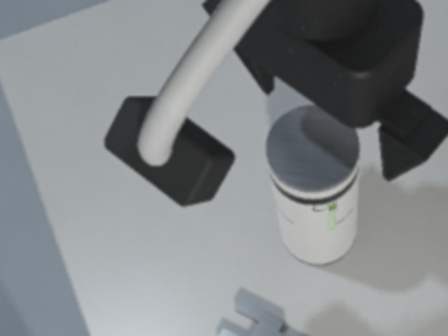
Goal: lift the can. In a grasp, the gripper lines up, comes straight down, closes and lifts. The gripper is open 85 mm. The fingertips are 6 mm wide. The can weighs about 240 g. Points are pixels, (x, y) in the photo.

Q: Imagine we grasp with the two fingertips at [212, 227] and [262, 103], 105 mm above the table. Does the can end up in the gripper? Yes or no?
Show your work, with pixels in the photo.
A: Way in: clear.
Between the pads: nothing. They close 14 mm to the side of it.
Answer: No
